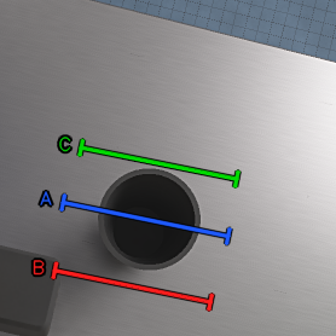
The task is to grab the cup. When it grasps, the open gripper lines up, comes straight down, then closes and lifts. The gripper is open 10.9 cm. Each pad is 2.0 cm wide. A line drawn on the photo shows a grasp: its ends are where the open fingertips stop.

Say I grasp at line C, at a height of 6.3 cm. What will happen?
It slips out as the fingers close.
